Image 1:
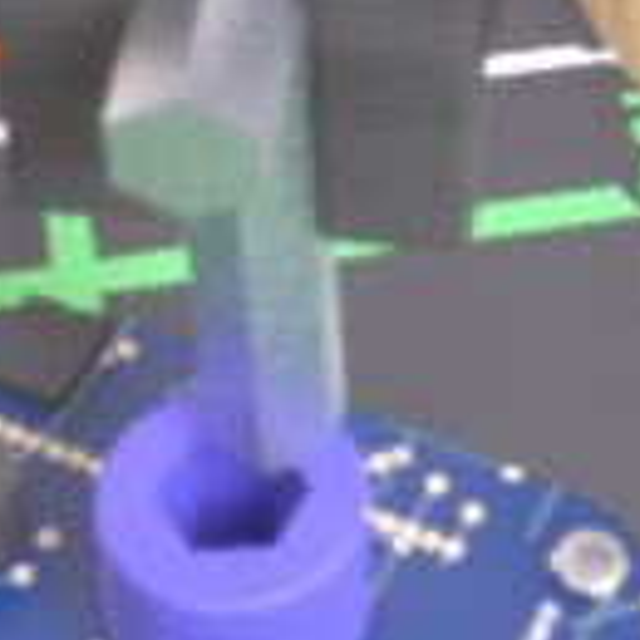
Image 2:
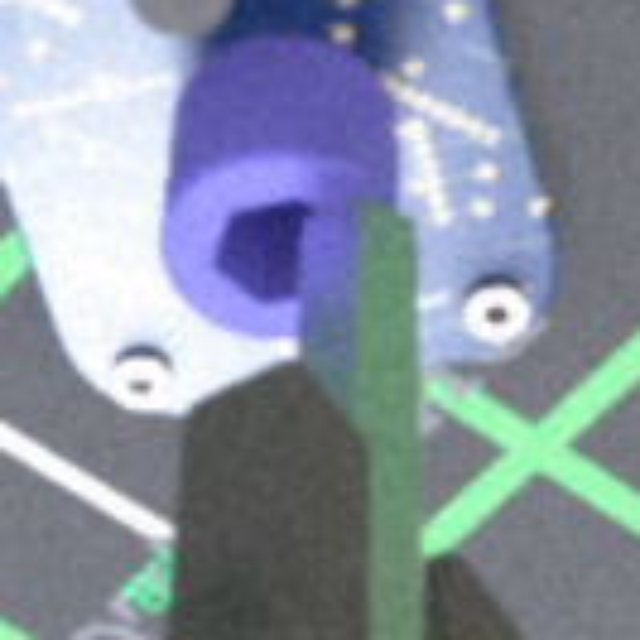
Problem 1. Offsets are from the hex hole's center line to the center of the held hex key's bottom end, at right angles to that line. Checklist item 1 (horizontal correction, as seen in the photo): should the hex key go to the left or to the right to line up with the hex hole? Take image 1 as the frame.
Left
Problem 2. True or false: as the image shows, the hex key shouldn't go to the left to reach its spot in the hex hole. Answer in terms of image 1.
False
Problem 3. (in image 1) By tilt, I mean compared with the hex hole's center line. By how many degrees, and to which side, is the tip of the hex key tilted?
2° to the right
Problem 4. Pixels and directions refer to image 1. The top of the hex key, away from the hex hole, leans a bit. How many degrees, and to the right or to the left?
2° to the left
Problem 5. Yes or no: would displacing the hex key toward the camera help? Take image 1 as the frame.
Yes
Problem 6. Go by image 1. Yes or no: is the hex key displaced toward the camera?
No
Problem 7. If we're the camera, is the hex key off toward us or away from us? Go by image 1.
away from us
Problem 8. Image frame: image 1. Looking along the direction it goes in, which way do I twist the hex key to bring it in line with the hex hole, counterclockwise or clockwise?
Twist it 18° clockwise.
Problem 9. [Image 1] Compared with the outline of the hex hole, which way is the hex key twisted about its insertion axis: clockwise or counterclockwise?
It's twisted counterclockwise.
